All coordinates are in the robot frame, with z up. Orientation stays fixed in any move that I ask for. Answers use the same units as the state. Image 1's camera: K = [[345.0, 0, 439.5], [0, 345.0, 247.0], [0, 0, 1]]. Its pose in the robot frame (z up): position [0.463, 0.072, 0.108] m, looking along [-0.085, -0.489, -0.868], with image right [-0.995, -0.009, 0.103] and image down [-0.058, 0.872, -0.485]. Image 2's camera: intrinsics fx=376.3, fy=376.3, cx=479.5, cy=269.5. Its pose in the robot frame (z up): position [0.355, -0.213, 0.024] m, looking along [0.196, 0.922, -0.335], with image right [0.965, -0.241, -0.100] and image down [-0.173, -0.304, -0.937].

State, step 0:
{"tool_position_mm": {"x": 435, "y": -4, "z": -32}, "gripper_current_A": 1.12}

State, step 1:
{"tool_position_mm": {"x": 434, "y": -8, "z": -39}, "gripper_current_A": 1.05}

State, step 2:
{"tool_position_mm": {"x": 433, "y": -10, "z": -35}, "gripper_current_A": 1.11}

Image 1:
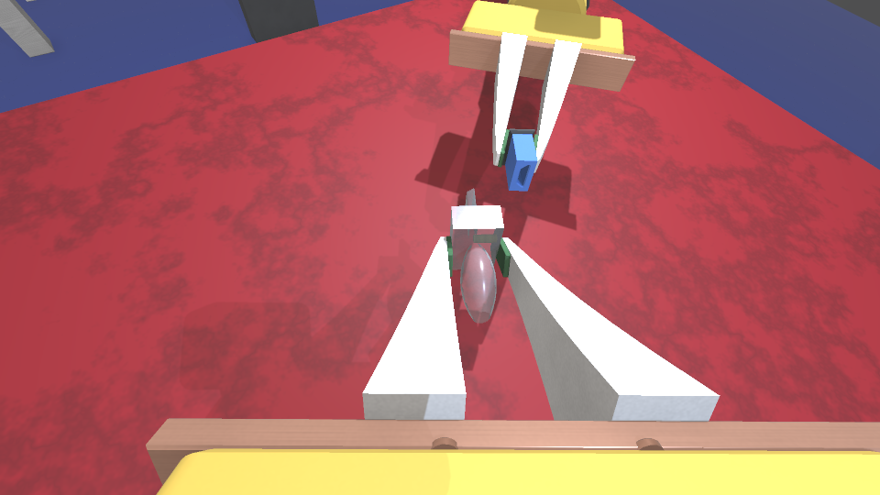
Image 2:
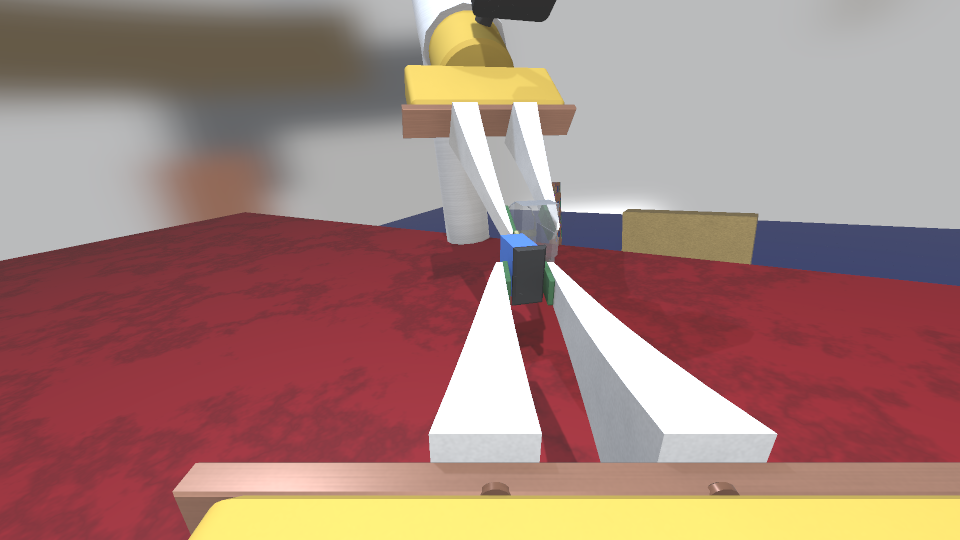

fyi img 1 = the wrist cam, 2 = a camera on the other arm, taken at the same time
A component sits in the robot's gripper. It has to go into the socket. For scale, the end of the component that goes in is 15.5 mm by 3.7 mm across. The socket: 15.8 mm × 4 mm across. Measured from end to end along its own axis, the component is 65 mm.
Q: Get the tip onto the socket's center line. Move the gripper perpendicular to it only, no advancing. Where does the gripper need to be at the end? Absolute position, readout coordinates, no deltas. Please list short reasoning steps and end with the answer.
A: Now at {"x": 433, "y": -10, "z": -35}
Move by {"x": -29, "y": 0, "z": 4}
x: 433 - 29 = 404
y: -10 + 0 = -10
z: -35 + 4 = -31
Answer: {"x": 404, "y": -10, "z": -31}
